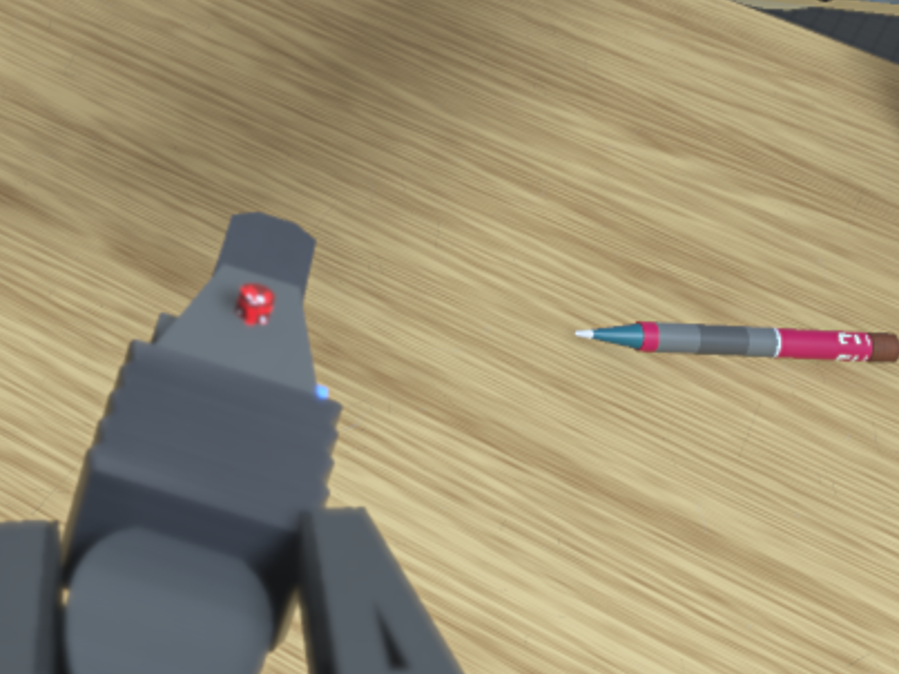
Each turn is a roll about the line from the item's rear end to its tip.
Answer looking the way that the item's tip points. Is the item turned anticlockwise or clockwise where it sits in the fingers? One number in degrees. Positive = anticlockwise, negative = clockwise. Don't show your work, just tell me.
-16

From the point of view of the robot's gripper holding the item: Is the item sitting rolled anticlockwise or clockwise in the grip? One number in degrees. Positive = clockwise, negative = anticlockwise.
+16
